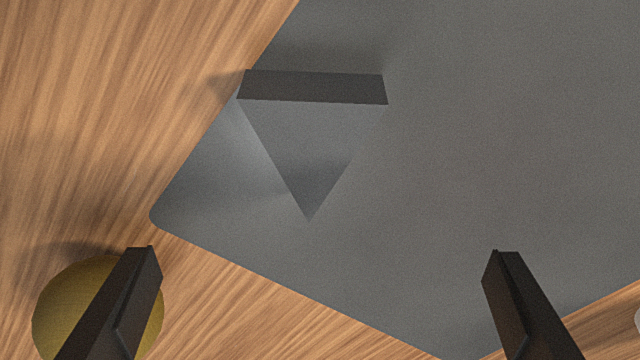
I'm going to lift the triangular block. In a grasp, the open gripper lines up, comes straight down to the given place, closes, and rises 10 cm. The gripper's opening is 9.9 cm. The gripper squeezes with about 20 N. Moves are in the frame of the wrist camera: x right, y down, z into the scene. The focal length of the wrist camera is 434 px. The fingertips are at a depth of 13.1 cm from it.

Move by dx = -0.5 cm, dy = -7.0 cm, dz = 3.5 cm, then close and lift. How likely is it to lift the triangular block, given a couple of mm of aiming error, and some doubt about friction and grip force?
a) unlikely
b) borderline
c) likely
b

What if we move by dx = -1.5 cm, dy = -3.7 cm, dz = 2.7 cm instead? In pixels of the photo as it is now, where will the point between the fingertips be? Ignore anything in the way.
(279, 148)

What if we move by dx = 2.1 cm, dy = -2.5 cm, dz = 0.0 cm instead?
(392, 180)
